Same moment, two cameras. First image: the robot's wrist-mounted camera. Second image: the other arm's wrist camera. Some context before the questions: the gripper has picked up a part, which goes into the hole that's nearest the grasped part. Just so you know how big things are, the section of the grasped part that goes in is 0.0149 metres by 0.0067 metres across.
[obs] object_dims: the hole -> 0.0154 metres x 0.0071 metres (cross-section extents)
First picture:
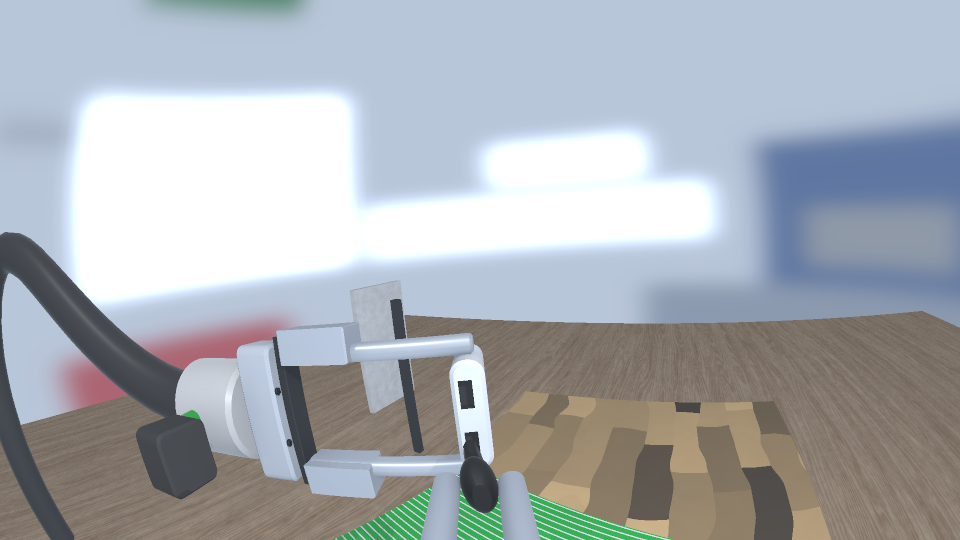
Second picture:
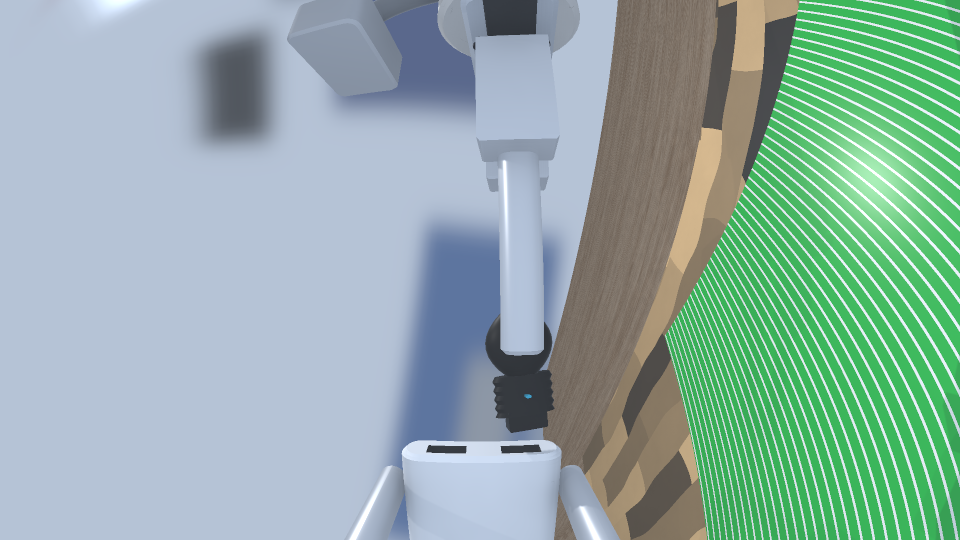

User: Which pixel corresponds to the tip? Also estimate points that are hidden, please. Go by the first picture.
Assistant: (473, 456)
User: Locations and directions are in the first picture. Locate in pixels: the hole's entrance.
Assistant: (472, 444)
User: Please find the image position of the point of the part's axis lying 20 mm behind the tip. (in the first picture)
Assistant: (476, 471)
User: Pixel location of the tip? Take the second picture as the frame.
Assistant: (527, 427)
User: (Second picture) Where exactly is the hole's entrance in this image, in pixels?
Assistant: (520, 449)
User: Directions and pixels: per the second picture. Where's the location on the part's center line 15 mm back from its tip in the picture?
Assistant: (523, 390)
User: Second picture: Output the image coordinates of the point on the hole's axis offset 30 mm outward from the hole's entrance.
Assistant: (522, 376)
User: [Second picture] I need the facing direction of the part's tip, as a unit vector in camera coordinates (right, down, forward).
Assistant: [0.10, 0.98, -0.16]
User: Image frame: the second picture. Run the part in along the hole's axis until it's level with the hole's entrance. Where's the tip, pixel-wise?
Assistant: (526, 448)
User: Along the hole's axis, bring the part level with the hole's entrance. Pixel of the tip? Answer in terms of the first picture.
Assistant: (473, 448)
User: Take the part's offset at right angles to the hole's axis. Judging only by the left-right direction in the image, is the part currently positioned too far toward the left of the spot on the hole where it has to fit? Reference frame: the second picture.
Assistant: No
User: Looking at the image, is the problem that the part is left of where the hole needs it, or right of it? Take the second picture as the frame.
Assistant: It's right of it.
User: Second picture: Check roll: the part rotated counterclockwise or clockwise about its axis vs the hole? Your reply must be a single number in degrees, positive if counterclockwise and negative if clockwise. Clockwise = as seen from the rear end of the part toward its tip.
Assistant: 8.4
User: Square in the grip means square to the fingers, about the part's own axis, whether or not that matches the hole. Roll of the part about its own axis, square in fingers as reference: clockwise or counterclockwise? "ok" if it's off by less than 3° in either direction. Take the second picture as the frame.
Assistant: counterclockwise
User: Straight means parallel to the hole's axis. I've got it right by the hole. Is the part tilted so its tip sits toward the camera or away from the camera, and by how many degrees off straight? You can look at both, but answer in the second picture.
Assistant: Tip toward the camera, 4.5°
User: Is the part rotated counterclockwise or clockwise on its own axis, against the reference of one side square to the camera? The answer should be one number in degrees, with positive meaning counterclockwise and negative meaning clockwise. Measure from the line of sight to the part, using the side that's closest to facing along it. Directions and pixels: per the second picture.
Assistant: 14.1
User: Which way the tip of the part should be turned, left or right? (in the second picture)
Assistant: It should be turned to the left.
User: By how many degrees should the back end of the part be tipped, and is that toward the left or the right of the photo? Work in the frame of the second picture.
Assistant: 6.0°, toward the right.
